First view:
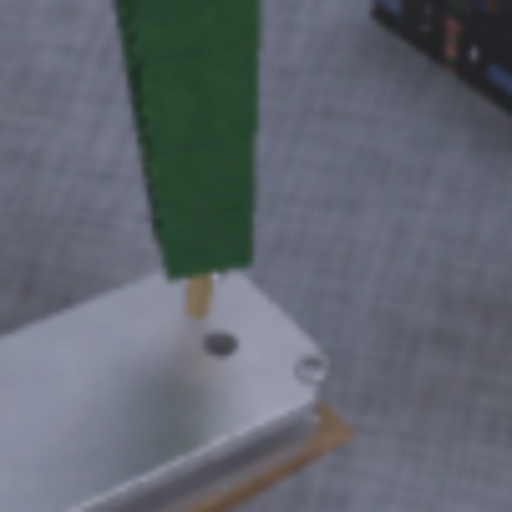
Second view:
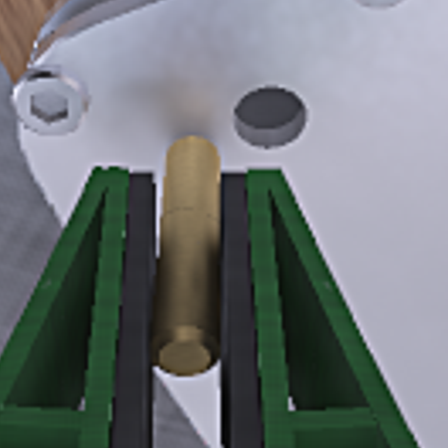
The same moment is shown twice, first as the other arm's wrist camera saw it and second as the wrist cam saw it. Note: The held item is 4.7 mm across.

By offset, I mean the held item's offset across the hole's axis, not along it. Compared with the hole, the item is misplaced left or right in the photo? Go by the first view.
Left

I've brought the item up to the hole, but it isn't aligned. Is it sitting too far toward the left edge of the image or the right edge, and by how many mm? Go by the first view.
The left edge, 4.7 mm

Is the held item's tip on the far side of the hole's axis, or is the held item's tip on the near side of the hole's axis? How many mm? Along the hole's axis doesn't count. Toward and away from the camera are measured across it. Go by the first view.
5.7 mm to the far side

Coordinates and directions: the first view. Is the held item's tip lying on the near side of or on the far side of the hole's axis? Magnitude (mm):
5.7 mm to the far side
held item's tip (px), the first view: [197, 313]
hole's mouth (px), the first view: [220, 344]
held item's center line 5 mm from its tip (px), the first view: [198, 291]
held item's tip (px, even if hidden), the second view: [192, 155]
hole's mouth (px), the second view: [270, 118]
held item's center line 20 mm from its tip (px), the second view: [187, 278]
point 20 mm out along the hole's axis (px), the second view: [286, 235]
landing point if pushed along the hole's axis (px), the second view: [192, 146]
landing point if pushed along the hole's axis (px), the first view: [196, 320]
